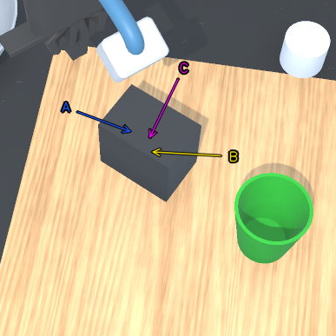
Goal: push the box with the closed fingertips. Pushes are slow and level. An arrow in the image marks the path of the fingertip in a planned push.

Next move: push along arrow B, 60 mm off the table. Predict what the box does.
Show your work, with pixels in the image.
The push goes from (220, 155) to (153, 151).
In the image, it goes mostly left.
The center of mass is at (149, 143). Projected to the push's height, it's at (149, 134).
The push's line passes below the center of mass.
Pushing left, below the center of mass, turns it clockwise.
Answer: It slides, and turns clockwise by about 25° (seen from above).
